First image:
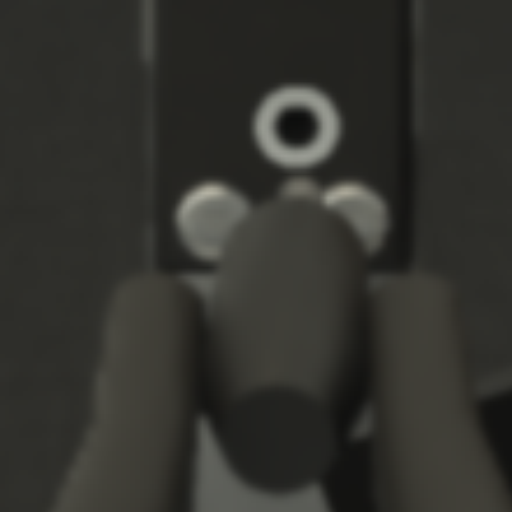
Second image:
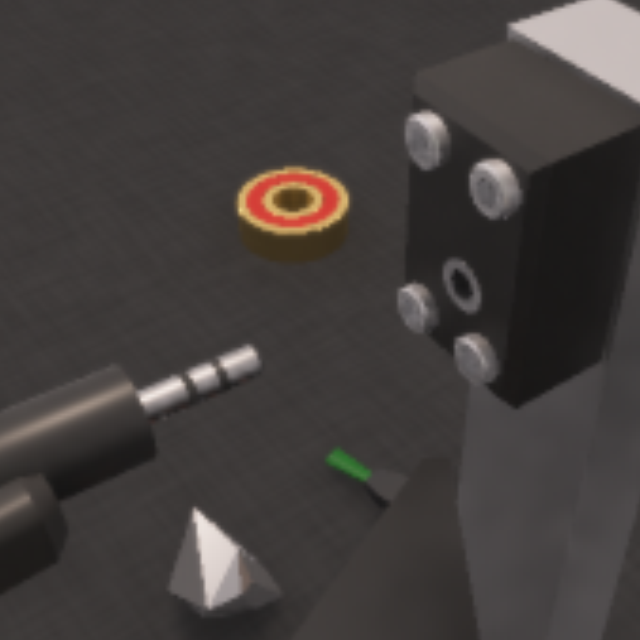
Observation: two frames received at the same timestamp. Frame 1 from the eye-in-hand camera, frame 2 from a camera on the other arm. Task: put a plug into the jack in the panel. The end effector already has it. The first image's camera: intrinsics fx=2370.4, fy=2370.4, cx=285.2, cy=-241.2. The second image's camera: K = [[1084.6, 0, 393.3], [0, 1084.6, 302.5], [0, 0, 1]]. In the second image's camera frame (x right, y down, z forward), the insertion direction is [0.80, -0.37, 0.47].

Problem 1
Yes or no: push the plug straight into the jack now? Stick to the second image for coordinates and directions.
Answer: No. Move the plug 2.2 mm toward the bottom of the picture and 2.7 mm further from the camera. Then slide it straight in.

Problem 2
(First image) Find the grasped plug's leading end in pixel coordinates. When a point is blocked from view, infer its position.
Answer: [301, 198]

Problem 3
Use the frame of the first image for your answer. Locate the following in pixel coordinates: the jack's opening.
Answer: [296, 126]

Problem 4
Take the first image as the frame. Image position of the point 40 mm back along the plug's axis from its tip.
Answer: [277, 440]

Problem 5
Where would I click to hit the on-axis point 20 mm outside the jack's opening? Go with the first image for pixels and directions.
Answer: [298, 206]

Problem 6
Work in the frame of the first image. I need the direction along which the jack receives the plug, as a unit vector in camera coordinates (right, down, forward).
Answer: [0.00, -0.15, 0.99]

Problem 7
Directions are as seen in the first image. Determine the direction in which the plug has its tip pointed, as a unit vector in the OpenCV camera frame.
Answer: [0.04, -0.16, 0.99]

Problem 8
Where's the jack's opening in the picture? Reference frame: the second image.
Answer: [461, 285]

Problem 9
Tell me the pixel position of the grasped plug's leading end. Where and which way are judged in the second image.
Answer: [257, 359]

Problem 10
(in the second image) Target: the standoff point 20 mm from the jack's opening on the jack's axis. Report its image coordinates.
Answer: [322, 351]

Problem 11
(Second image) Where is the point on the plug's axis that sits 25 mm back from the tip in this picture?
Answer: [25, 458]

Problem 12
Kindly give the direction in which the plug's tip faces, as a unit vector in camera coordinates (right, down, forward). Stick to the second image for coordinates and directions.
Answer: [0.82, -0.35, 0.44]

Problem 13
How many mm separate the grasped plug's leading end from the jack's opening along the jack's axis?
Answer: 28.3 mm

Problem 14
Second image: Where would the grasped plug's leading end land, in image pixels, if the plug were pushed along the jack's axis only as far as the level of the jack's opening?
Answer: [464, 263]

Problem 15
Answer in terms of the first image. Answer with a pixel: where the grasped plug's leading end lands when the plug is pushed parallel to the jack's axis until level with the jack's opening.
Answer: [299, 86]
